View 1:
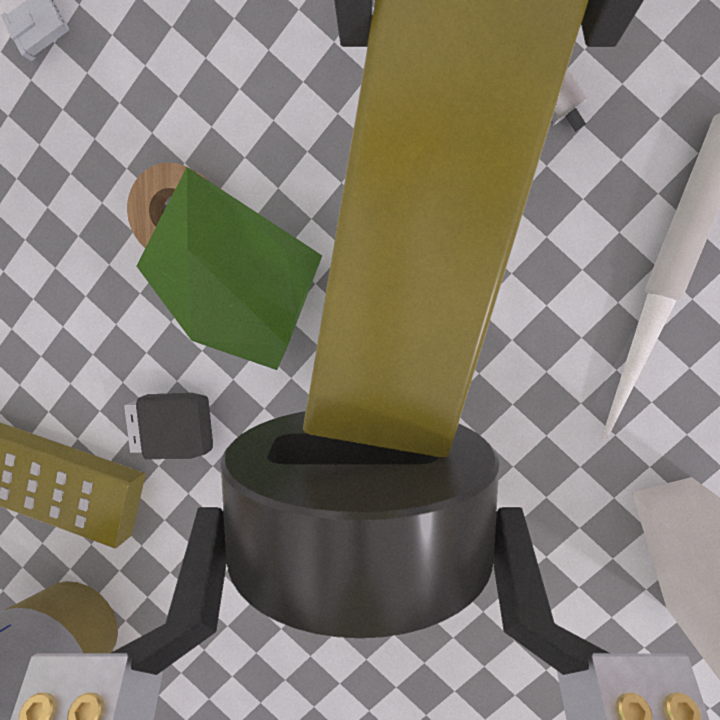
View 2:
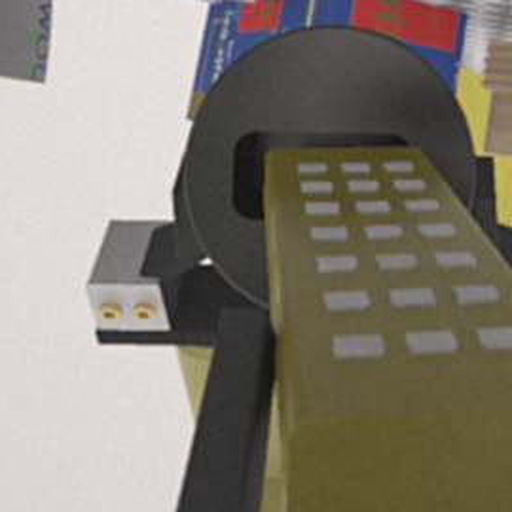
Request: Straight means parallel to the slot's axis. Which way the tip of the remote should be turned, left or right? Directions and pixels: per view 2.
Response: It should be turned to the right.
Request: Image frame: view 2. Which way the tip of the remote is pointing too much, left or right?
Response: It points too much to the left.
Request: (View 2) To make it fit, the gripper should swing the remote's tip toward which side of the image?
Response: Right
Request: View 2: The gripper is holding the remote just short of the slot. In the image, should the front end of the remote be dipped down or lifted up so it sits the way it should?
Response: down
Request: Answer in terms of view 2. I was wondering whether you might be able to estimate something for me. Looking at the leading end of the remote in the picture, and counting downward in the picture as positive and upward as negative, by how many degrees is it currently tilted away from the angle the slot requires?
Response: -10.6°
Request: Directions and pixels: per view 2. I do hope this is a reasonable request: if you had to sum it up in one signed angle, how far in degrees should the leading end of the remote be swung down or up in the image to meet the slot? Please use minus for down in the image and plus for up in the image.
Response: -10.6°
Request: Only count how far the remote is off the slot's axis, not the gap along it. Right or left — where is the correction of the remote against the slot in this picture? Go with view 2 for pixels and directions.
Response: Left
